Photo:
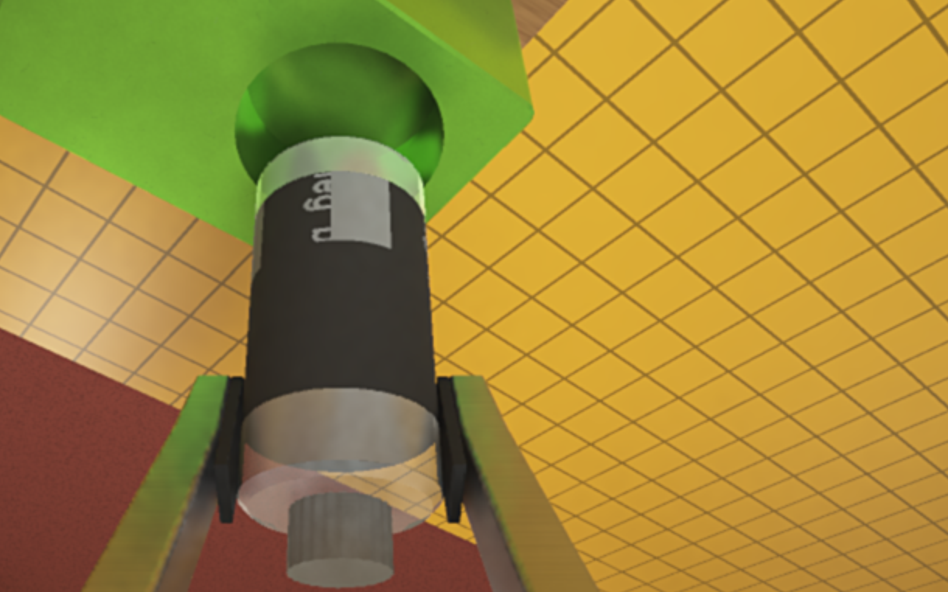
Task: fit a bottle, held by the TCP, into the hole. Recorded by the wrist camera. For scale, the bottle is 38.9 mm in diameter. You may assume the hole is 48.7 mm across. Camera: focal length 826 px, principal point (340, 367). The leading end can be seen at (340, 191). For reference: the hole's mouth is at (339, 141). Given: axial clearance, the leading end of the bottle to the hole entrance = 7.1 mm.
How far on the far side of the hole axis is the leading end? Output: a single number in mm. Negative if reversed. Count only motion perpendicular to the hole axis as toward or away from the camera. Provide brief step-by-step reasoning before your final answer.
Leading end at (340, 191), hole at (339, 141)
Gap along the axis ≈ 7.1 mm
Pushed straight in, it lands at (341, 172)
Its miss has a component of 31.3 px away from the camera
Scale that way ≈ 3.53 px/mm
Offset = 31.3 / 3.53 = 8.9 mm
So: 8.9

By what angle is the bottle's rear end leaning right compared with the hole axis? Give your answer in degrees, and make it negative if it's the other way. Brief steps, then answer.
Leading end at (340, 191)
50 mm back along its center line: (340, 377)
If it were straight, that would be at (331, 351)
The difference has a component of 10.4 px right
At about 4.97 px/mm, that's 10.4 / 4.97 = 2.1 mm
Its rear end leans asin(2.1 / 50) = 2° that way, so its leading end points left
So: 2

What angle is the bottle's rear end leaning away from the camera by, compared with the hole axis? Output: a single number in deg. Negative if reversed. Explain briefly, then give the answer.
If it were straight, the bottle would be seen about 38° from end-on
It's seen about 48° from end-on
Its rear end leans 48 - 38 = 10° away from the camera, so its leading end points towards the camera
So: 10
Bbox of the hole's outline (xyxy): [235, 42, 444, 222]
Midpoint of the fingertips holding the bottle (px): (340, 402)
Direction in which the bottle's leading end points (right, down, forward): [0.00, -0.87, 0.49]
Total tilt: 10°
